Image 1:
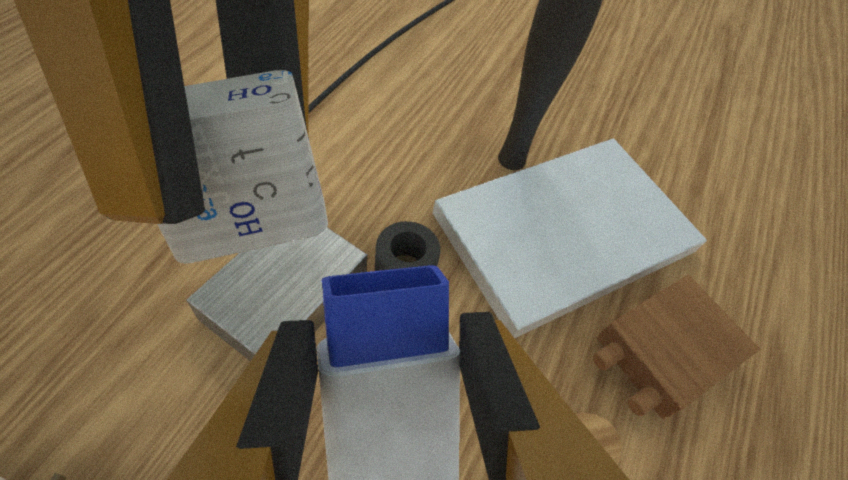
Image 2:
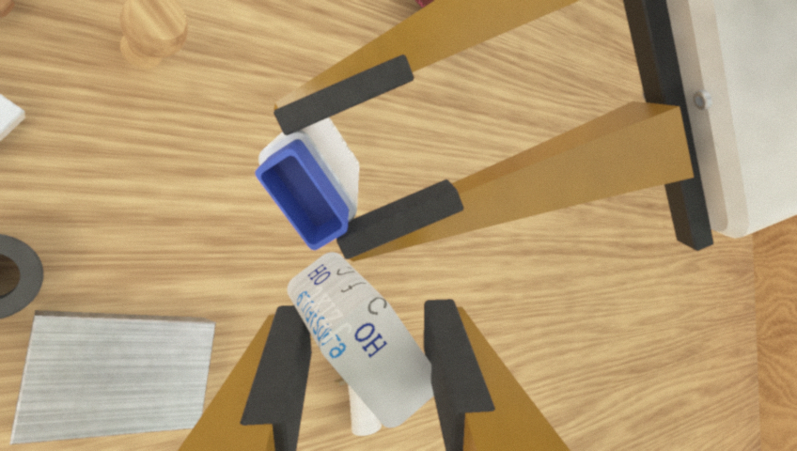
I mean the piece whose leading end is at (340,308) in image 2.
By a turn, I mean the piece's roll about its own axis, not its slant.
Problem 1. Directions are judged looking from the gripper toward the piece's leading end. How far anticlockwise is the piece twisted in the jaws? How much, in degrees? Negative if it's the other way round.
31
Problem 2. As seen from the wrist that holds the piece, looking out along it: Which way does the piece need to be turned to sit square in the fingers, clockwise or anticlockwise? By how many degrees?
clockwise, 31 deg
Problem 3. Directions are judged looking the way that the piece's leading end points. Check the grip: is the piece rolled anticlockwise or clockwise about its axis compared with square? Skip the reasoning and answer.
anticlockwise
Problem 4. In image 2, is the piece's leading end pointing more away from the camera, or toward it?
away
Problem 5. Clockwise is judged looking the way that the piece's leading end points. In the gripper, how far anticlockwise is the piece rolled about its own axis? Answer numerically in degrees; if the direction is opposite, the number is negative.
31
